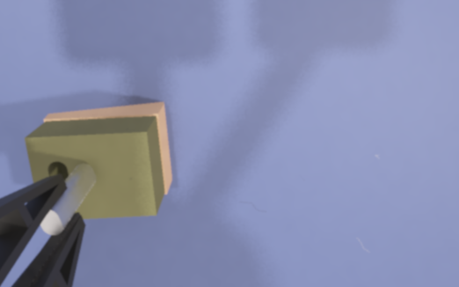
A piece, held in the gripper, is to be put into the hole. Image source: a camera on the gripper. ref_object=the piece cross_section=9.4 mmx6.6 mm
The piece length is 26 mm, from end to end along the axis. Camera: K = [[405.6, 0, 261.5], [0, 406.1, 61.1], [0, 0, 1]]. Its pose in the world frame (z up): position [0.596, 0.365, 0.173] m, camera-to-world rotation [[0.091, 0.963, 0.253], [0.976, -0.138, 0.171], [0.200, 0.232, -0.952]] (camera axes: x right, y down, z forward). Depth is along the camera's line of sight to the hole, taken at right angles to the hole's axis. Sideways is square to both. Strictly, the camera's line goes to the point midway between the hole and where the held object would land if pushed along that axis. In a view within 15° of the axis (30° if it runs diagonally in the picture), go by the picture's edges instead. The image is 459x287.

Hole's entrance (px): (58, 173)
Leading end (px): (85, 174)
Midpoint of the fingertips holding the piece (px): (66, 201)
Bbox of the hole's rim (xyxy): [48, 161, 68, 185]
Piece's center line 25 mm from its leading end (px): (52, 219)
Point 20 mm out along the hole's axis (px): (30, 205)
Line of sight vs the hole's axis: 37°
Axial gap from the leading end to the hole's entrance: 2 mm
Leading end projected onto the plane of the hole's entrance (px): (87, 172)
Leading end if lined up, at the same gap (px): (56, 175)
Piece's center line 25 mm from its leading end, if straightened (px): (53, 216)
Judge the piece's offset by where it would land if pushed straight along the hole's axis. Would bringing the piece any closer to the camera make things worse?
Yes
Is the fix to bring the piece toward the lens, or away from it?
Away from the lens, 7 mm.
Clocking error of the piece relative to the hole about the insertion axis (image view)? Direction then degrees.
CCW 13 deg
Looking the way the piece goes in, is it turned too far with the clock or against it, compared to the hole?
Against it
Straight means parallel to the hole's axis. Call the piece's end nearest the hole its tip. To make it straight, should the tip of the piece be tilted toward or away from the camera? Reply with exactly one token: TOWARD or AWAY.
AWAY
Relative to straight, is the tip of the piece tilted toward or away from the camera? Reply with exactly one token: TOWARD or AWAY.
TOWARD
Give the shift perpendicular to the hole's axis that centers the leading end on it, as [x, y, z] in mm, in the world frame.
[-0.6, -10.6, -1.9]
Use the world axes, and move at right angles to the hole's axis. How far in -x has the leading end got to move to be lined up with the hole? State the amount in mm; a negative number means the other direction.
+1
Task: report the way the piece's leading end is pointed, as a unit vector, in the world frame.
[-0.04, 0.20, -0.98]
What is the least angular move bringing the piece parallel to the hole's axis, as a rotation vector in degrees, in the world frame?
[-2, -3, 0]
